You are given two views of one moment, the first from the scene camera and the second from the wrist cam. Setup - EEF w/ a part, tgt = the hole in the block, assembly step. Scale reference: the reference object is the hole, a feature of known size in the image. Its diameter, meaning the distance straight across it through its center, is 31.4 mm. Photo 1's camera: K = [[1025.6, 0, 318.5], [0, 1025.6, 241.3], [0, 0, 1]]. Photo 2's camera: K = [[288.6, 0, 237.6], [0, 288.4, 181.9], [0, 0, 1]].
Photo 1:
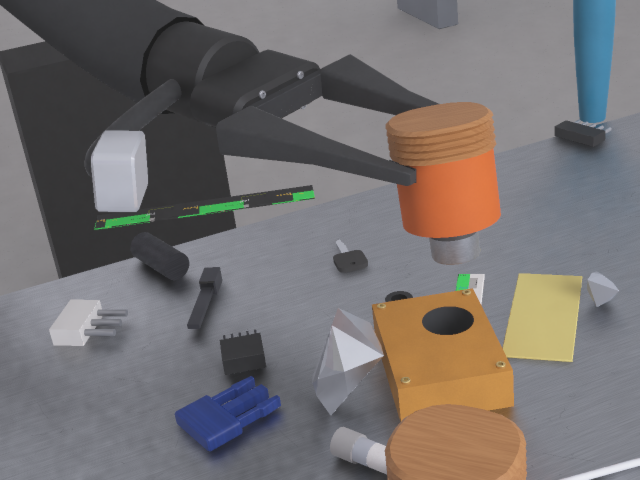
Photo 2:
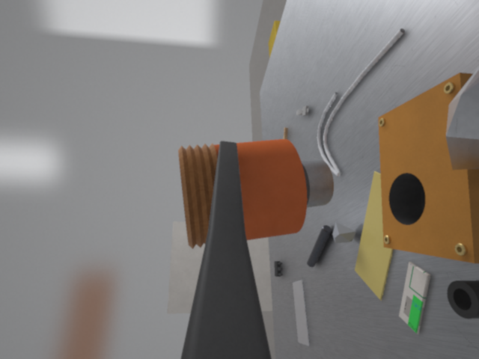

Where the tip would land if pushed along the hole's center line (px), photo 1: (460, 327)

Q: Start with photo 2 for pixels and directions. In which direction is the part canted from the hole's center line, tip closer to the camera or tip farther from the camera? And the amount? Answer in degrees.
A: 3 deg farther

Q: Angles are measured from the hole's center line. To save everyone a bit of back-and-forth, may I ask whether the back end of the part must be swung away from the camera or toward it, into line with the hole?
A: Away
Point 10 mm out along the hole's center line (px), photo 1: (447, 306)
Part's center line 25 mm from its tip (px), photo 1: (450, 215)
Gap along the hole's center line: 49.8 mm

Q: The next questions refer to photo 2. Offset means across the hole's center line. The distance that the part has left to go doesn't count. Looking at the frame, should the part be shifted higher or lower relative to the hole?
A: Lower

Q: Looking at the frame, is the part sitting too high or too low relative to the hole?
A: Too high
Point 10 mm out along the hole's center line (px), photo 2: (390, 198)
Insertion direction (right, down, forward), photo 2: [0.99, 0.03, 0.12]

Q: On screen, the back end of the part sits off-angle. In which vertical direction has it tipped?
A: Down

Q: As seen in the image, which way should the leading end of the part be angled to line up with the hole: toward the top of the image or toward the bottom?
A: bottom
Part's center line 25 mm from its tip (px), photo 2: (283, 186)
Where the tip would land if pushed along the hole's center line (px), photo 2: (398, 184)
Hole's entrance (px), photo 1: (447, 320)

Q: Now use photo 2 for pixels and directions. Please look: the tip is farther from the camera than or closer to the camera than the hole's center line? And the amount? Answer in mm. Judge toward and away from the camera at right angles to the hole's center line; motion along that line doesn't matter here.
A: 6.3 mm farther

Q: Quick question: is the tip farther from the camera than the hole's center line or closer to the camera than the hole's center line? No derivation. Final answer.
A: Farther
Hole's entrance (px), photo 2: (405, 198)
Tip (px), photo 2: (322, 182)
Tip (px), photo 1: (456, 255)

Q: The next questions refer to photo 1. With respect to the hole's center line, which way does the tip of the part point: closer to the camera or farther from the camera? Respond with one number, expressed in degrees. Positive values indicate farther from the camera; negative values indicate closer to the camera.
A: -7

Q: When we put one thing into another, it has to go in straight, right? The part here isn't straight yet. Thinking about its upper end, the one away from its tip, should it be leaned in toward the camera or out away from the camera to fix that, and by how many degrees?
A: In toward the camera, 7 degrees.

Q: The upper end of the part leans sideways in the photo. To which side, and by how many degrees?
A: Left, 4°
